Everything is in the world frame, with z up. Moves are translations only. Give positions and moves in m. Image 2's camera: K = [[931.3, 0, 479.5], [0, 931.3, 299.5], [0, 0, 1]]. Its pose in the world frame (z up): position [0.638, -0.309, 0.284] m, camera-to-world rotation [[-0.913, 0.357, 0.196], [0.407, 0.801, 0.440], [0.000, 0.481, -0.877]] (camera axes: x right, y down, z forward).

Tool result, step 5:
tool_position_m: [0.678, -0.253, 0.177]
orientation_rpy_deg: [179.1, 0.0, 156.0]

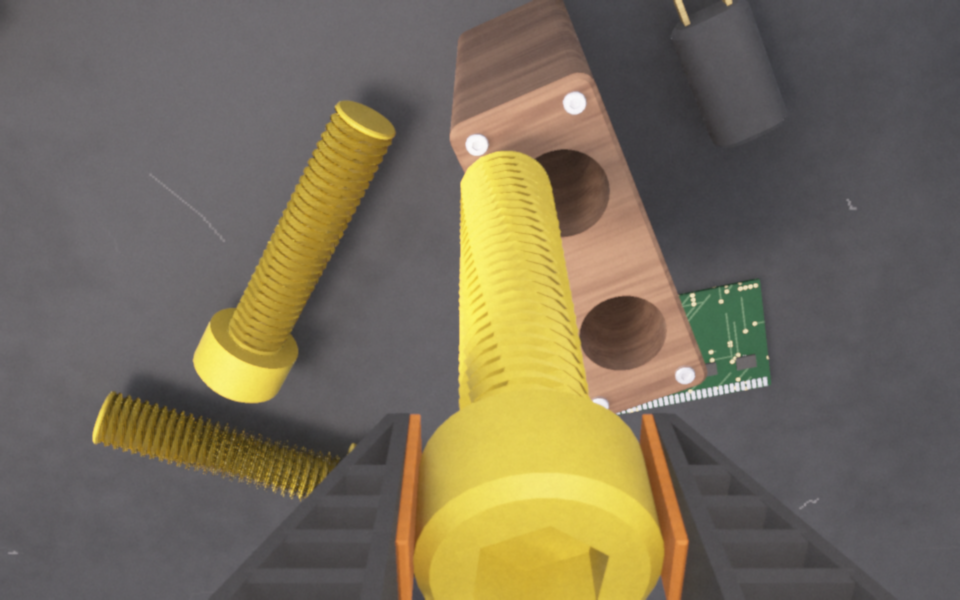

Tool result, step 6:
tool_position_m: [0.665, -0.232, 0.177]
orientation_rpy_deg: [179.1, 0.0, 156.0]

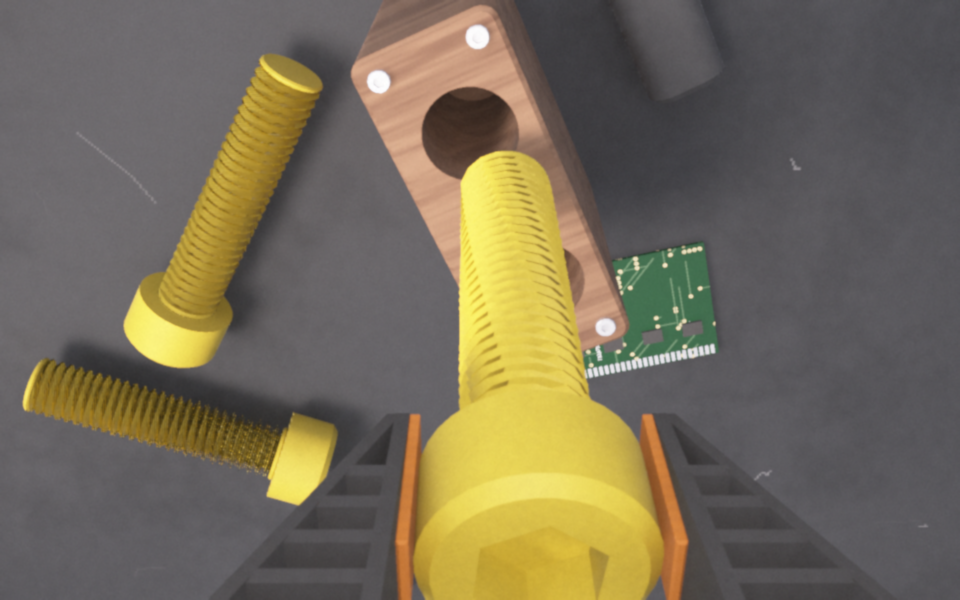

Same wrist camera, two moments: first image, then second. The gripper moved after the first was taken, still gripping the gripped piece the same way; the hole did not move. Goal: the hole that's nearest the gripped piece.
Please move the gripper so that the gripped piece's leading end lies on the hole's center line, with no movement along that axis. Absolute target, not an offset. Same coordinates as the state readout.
[0.668, -0.244, 0.177]

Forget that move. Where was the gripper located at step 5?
[0.678, -0.253, 0.177]

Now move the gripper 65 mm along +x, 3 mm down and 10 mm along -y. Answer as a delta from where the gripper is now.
[0.065, -0.010, -0.003]

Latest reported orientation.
[179.1, 0.0, 156.0]
